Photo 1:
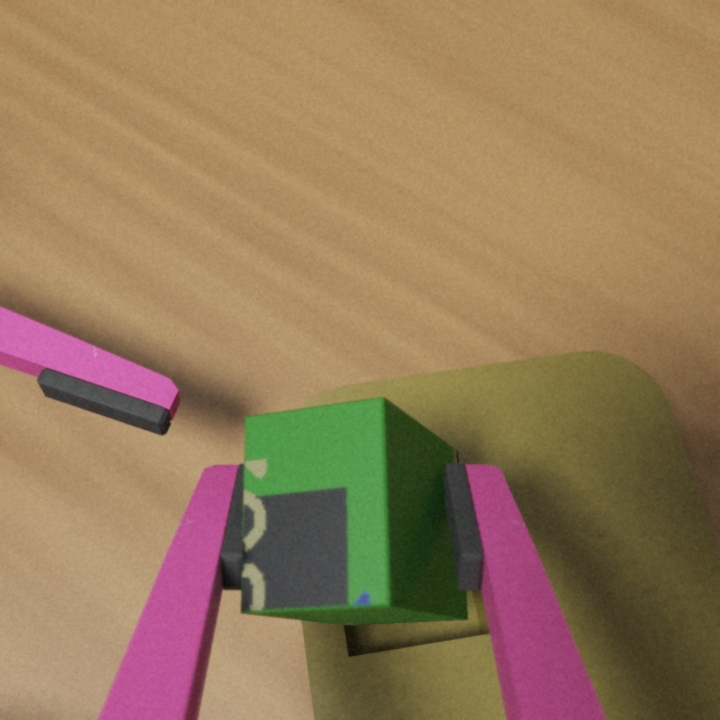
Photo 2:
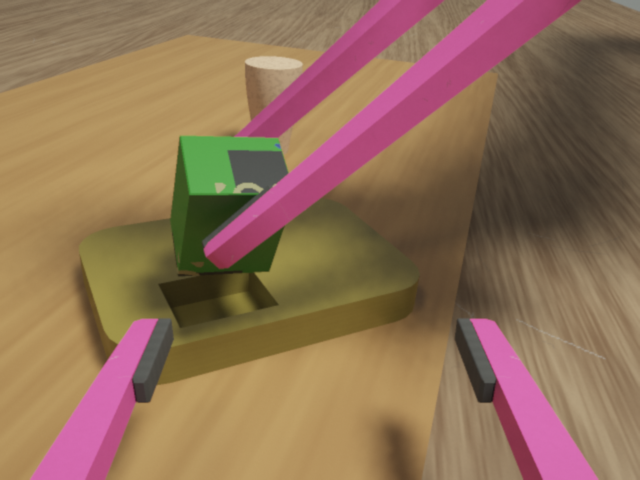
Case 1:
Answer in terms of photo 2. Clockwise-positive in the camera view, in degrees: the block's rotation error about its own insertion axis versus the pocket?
9°
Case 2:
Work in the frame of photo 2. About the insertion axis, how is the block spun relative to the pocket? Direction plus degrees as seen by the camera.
CW 9°
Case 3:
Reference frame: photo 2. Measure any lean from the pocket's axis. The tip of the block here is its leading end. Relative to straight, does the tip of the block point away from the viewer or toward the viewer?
away
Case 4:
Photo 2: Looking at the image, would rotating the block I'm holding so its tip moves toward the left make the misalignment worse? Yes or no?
Yes
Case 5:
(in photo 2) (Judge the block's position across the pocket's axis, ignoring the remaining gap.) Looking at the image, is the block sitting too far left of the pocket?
No
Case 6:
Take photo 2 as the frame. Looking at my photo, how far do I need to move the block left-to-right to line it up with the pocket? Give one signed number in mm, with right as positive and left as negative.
-1 mm
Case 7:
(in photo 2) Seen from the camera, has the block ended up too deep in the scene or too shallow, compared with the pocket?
Too shallow
